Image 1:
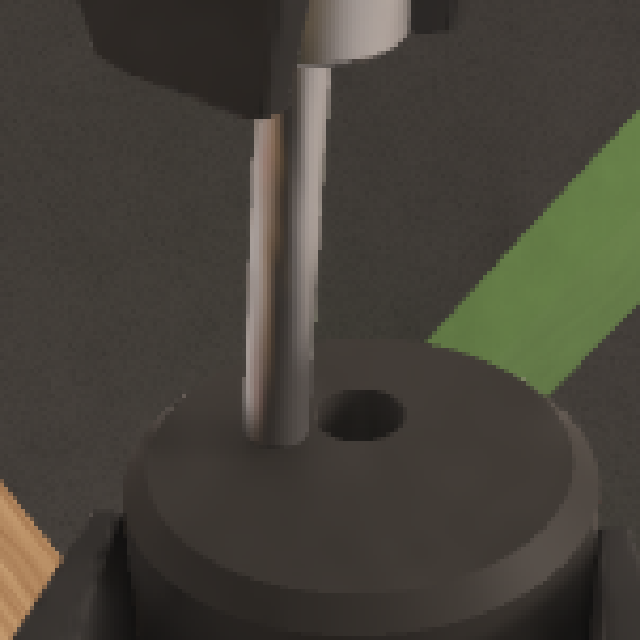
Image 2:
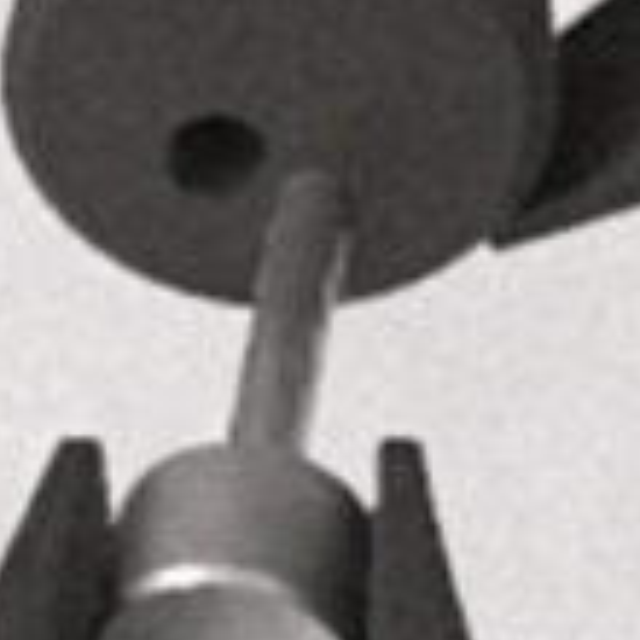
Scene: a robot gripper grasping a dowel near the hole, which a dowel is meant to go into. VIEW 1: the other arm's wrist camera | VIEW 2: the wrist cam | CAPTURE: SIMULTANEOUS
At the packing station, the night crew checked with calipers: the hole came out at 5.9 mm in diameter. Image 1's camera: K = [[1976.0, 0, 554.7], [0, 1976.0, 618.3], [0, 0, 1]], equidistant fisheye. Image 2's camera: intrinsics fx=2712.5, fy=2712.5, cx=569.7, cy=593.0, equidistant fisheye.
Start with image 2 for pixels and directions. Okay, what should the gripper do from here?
Tilt the dowel's back end 4° to the right, pivoting on its tip. Move the dowel 5.6 mm to the left and 1.8 mm nearer to the camera. Then push it straight in.

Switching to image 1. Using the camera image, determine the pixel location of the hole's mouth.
[360, 414]

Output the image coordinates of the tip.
[275, 434]

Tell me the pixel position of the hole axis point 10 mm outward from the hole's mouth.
[357, 283]

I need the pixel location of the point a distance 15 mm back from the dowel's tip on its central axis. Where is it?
[285, 227]

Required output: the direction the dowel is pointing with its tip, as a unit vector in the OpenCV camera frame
[-0.12, 0.77, 0.63]

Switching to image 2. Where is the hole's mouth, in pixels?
[217, 158]

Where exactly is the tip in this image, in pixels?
[316, 196]

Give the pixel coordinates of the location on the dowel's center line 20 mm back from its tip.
[270, 429]

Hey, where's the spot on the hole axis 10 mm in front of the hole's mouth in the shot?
[203, 272]

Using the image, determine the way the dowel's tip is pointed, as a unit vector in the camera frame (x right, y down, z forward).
[0.04, -0.69, 0.73]

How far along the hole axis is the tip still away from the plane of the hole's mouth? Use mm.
0.3 mm

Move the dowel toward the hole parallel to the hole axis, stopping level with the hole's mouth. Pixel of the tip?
[316, 193]

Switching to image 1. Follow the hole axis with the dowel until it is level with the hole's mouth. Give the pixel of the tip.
[275, 438]

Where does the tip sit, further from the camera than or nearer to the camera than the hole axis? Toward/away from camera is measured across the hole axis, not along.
Nearer

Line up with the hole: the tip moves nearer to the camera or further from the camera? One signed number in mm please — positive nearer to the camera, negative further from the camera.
-2.2

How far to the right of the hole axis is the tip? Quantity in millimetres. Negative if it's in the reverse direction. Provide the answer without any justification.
-5.5
